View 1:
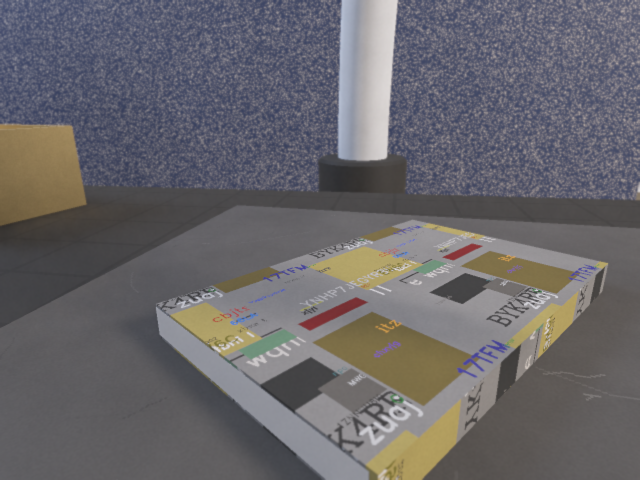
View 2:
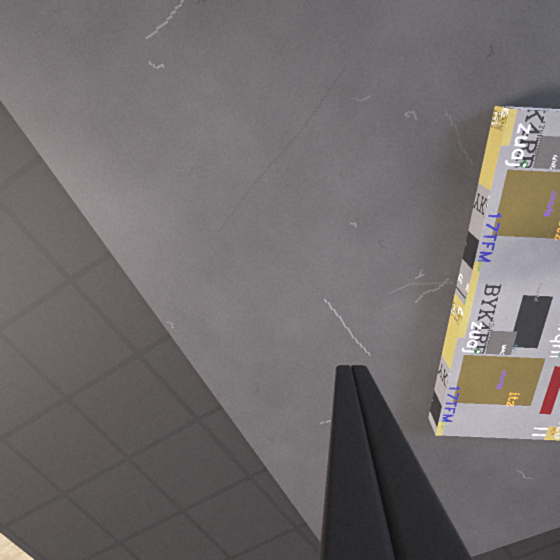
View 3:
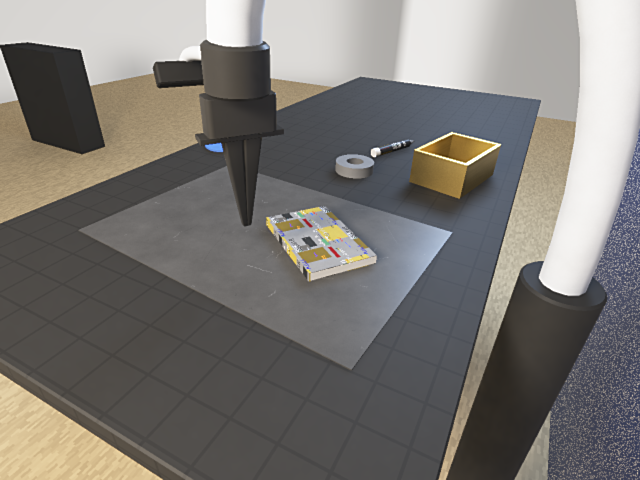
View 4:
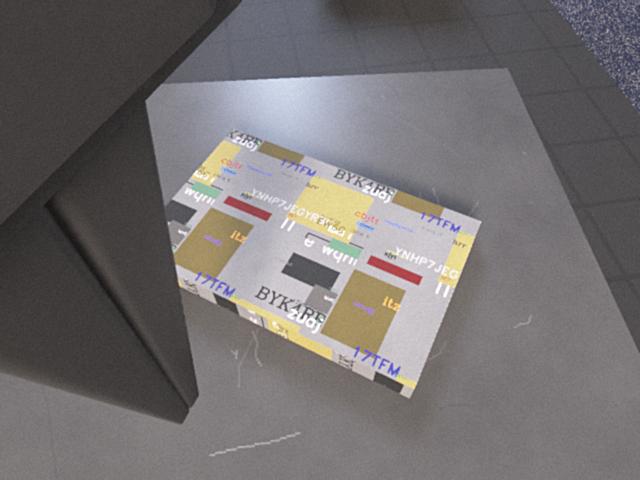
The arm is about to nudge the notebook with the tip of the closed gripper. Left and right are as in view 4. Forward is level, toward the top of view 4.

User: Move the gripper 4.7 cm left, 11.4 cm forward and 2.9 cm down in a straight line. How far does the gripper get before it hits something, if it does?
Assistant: All the way
